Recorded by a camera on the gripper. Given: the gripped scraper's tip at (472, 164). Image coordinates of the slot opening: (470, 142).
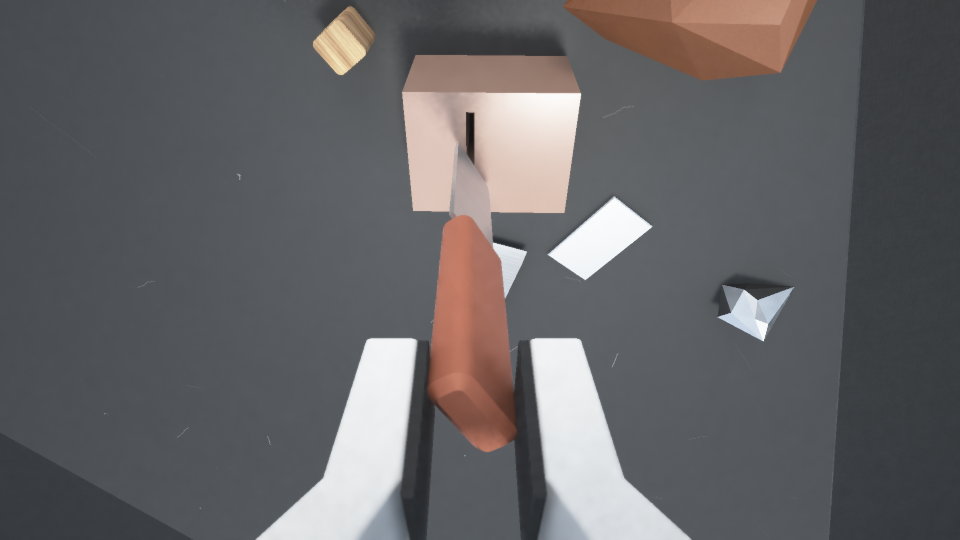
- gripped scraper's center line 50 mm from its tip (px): (472, 225)
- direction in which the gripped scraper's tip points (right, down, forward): [0.00, -0.54, 0.84]
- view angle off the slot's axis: 26°
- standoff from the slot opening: 1.2 mm
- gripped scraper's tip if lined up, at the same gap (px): (470, 144)
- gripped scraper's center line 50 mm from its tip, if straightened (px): (467, 243)
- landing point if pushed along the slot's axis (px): (472, 163)

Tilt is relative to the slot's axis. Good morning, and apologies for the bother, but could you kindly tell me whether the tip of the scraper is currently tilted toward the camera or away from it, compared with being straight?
Away

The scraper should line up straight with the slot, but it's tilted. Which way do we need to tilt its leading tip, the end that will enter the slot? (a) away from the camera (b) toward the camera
b

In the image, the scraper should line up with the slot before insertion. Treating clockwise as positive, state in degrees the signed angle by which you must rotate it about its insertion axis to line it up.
+32°

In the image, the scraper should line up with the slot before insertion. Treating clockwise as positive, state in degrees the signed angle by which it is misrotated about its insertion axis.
-32°

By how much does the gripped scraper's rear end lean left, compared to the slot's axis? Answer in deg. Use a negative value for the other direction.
-1

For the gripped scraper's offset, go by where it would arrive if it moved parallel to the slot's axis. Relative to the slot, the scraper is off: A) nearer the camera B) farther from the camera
B

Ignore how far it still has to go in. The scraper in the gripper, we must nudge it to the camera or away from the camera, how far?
To the camera, 8.4 mm.

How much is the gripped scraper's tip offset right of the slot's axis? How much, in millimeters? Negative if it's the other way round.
+1.3

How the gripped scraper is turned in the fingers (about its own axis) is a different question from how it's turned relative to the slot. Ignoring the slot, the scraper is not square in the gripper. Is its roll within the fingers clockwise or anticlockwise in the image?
Anticlockwise

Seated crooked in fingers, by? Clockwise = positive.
-32°
